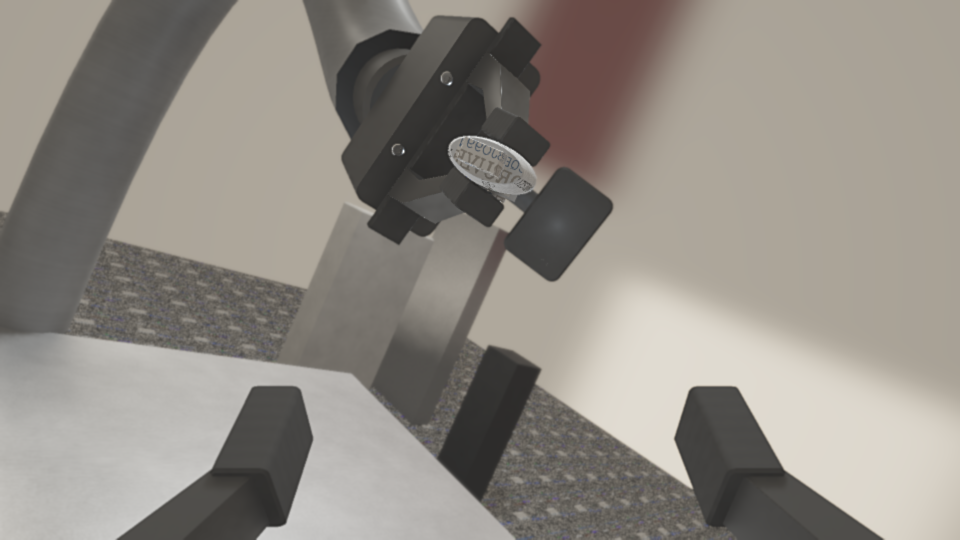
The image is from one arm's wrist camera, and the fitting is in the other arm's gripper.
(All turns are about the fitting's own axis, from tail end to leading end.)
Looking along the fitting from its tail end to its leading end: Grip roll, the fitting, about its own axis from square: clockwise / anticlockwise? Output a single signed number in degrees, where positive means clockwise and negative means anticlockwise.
+13.4
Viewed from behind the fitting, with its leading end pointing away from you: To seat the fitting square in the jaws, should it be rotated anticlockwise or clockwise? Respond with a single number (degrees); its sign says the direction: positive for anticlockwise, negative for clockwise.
+13.4
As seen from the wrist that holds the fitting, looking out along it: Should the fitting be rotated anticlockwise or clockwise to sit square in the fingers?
Anticlockwise
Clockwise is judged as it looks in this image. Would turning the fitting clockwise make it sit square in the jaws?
Yes
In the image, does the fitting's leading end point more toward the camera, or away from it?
Toward
